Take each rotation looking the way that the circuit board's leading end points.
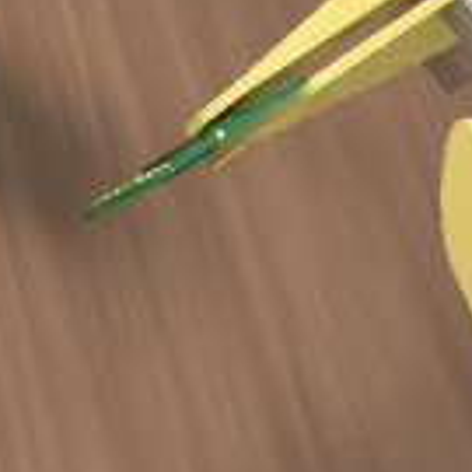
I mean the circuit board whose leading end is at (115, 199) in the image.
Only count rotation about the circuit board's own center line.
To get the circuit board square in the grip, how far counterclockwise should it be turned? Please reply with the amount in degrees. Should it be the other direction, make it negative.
-10
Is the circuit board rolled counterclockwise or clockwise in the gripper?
Counterclockwise
